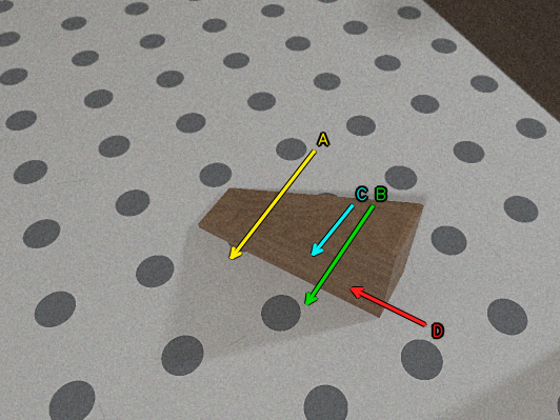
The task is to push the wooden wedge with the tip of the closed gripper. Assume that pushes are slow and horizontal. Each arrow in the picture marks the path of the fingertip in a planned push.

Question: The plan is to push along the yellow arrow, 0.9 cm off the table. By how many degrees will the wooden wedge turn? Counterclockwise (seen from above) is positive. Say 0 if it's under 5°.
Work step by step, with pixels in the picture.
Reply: The push goes from (314, 151) to (231, 257).
In the picture, it goes mostly down.
The center of mass is at (325, 241). Projected to the push's height, it's at (325, 250).
The push's line passes left of the center of mass.
Pushing down, left of the center of mass, turns it counterclockwise.
Answer: 42
